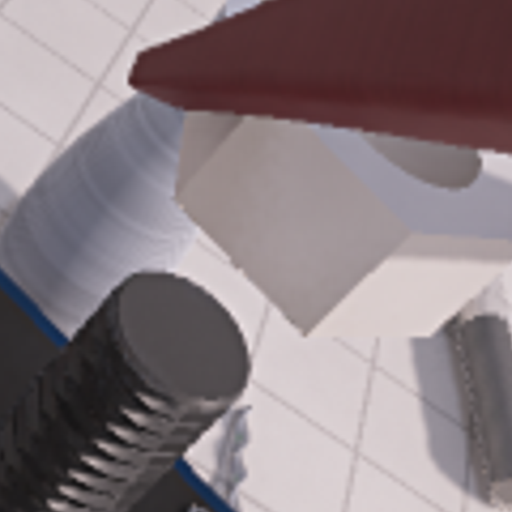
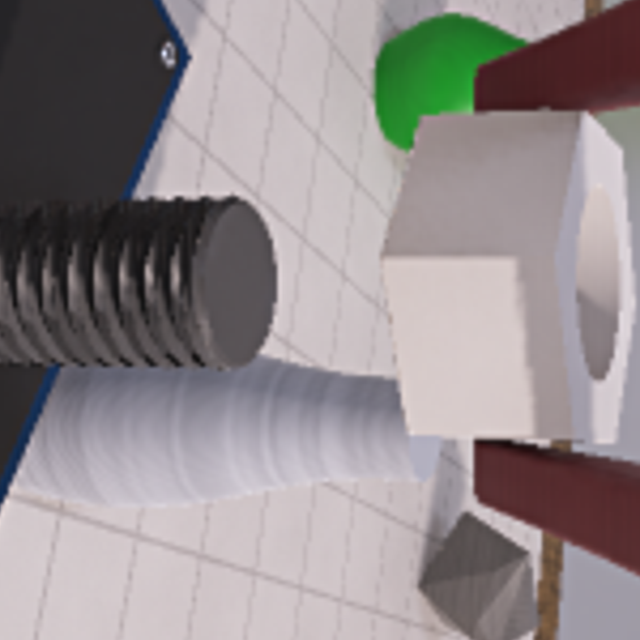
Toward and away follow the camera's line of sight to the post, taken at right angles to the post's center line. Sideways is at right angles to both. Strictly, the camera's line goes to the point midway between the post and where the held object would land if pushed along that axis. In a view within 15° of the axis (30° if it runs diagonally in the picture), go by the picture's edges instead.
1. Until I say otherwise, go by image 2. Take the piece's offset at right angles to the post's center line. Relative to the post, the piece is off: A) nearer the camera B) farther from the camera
A
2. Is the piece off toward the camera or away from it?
toward
